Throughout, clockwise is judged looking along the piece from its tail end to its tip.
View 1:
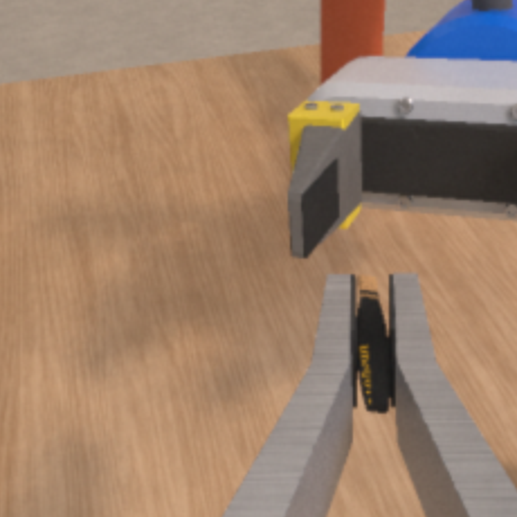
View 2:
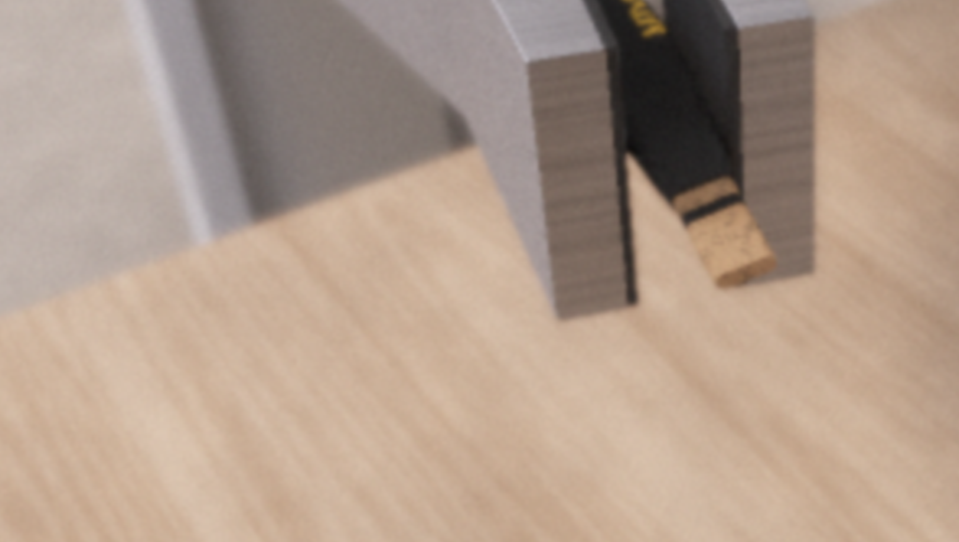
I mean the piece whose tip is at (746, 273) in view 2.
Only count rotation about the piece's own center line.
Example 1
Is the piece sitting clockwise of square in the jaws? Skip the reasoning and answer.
Yes

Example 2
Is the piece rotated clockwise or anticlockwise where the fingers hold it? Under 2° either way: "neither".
Clockwise

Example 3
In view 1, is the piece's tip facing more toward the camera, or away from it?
Away
